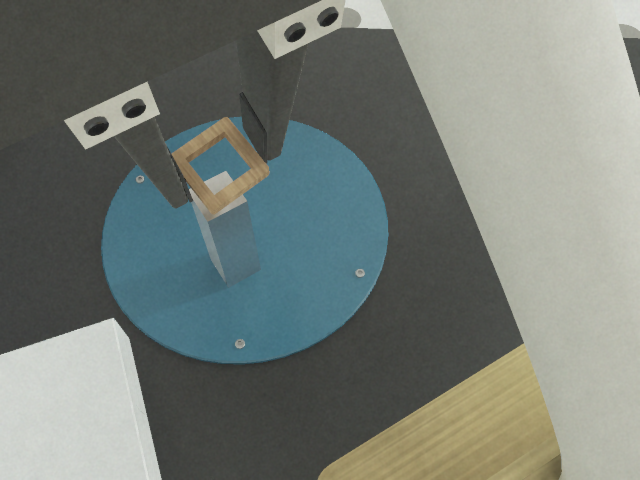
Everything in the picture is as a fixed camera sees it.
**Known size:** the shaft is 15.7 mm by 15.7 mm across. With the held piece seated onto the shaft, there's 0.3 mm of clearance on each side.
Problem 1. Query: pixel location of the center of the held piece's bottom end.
[220, 168]
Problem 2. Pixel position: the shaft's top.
[216, 195]
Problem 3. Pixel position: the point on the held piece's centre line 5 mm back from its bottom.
[219, 162]
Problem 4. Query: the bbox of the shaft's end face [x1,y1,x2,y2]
[187, 170, 247, 221]
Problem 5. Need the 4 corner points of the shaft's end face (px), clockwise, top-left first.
[187, 190], [225, 170], [247, 201], [207, 221]
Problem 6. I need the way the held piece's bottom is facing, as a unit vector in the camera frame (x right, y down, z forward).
[-0.07, 0.25, 0.97]
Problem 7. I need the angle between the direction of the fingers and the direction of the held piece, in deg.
0 degrees
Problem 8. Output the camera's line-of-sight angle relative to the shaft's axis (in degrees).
35 degrees
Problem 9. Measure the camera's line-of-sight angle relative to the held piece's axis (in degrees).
21 degrees
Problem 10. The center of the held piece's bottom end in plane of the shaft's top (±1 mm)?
No
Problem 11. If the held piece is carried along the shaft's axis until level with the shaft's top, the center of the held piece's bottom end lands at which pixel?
[224, 185]
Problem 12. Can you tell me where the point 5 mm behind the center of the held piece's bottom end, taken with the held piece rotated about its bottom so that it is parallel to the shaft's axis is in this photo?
[218, 159]
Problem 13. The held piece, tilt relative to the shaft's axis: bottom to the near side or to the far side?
Far side
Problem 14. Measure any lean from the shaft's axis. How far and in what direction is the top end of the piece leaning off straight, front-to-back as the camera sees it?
16° toward the camera
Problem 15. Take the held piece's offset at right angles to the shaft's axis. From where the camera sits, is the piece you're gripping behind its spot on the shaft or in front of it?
Behind
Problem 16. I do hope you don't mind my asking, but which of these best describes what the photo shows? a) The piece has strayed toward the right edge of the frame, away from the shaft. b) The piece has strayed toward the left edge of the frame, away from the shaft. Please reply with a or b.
a
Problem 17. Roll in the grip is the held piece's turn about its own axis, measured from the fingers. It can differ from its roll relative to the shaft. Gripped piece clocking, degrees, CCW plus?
+9°
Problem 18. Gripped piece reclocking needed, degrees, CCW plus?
-9°
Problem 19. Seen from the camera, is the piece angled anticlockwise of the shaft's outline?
Yes
